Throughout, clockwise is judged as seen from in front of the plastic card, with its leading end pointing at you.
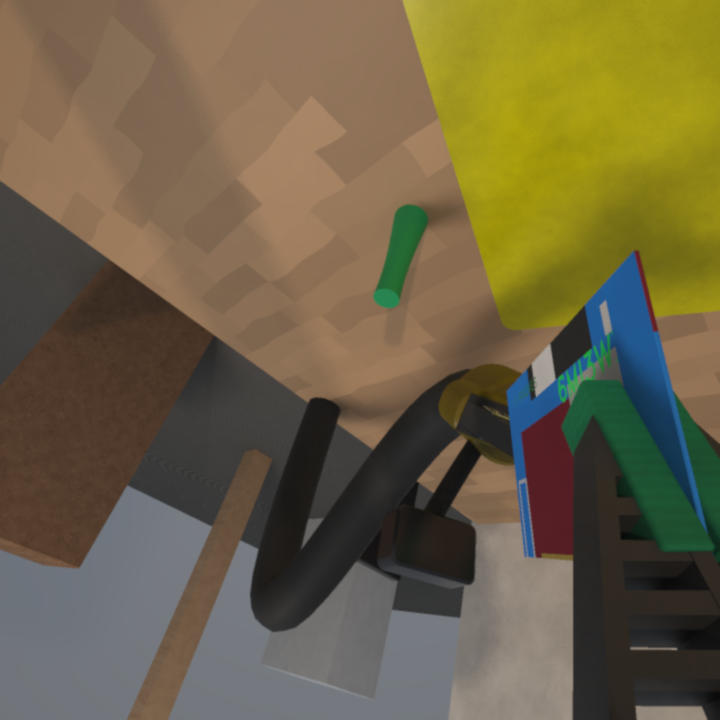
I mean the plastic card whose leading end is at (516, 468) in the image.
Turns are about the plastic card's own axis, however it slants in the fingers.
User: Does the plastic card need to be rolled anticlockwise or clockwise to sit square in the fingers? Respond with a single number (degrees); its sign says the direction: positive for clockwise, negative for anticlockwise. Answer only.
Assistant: 0
